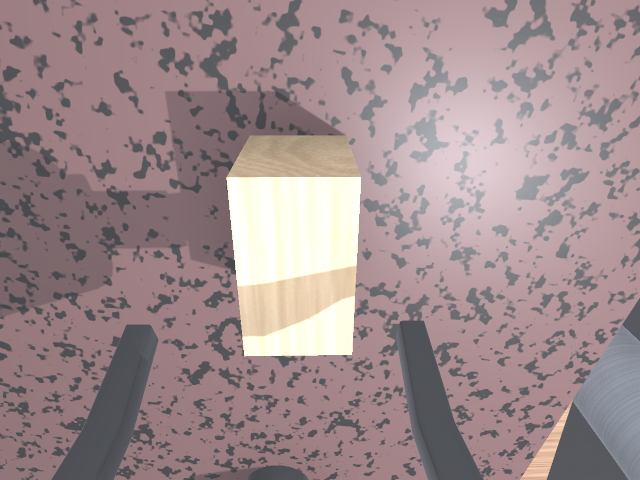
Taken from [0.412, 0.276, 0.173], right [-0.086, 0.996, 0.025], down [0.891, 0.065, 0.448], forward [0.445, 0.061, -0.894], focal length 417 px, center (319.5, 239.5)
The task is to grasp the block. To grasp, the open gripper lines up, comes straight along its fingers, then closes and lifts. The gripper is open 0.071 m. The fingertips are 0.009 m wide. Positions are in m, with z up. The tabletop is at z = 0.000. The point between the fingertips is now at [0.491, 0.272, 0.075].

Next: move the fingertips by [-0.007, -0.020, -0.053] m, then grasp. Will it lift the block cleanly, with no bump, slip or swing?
No

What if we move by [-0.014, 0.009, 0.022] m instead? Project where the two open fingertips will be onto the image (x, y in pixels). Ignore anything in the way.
[158, 348] and [464, 343]

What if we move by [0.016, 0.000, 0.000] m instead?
[159, 374] and [389, 370]
